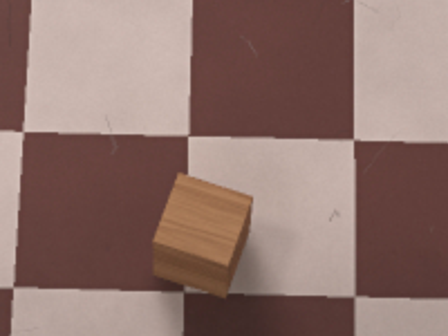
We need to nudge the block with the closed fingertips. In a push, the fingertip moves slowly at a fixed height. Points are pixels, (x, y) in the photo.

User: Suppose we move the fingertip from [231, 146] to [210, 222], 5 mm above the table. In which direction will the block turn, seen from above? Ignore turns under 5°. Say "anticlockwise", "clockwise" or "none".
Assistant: none
